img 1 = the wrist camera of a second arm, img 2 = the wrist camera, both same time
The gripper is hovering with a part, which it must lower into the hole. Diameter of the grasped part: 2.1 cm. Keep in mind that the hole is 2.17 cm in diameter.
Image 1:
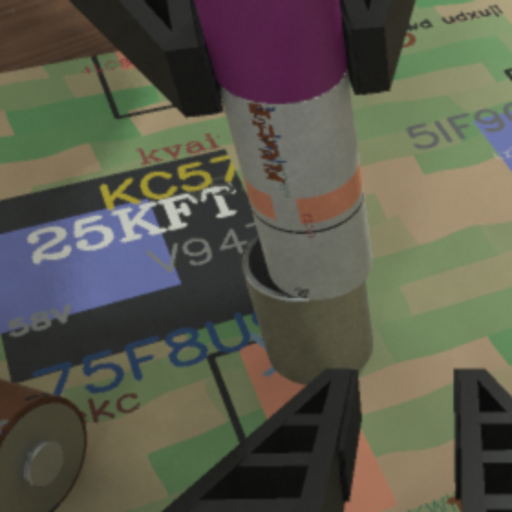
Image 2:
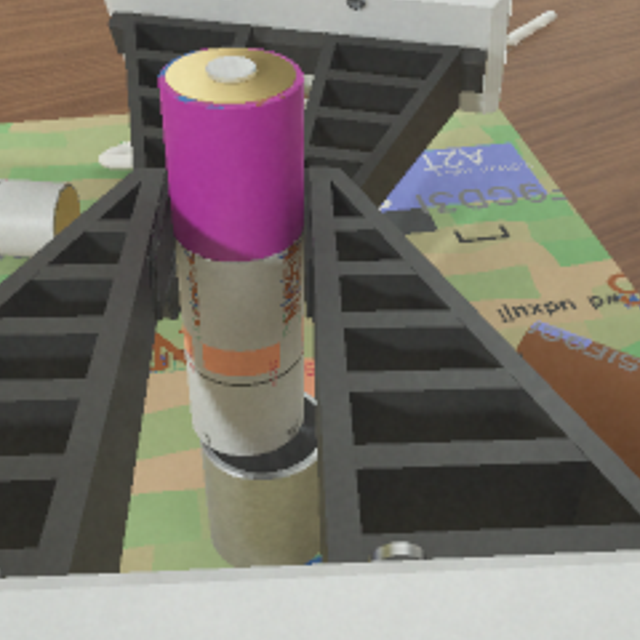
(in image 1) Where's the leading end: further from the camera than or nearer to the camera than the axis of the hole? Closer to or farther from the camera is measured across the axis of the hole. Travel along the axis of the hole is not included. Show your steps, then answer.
Image 1: leading end at [321, 264], hole at [302, 257]
Image 2: leading end at [248, 415], hole at [265, 428]
Let g be the gap along the axis, d the offset away from image 1's camera, and s the offset to the right in image 1
s ≈ 3.4 mm
In image 1 it looks -1.9 mm out along the axis: 0.74 g + 0.67 d - 0.01 s = -1.9
In image 2 it looks 2.6 mm out along the axis: 0.7 g - 0.72 d + 0.07 s = 2.6
Solving: g = 0.2 mm, d = -3.0 mm
Answer: Nearer

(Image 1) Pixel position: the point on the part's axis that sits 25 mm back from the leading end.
[300, 161]

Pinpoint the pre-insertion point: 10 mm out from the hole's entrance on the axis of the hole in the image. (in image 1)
[294, 219]

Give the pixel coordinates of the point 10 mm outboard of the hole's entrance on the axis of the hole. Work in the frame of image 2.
[263, 389]

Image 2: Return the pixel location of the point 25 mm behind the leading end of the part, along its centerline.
[243, 312]

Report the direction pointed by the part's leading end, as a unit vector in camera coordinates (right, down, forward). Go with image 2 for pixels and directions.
[-0.05, 0.82, 0.57]

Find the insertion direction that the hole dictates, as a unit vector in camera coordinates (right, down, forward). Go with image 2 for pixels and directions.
[-0.04, 0.82, 0.57]

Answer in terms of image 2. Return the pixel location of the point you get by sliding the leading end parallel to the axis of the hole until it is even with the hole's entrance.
[248, 416]

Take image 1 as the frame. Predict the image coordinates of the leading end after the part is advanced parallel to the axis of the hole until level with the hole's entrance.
[321, 265]
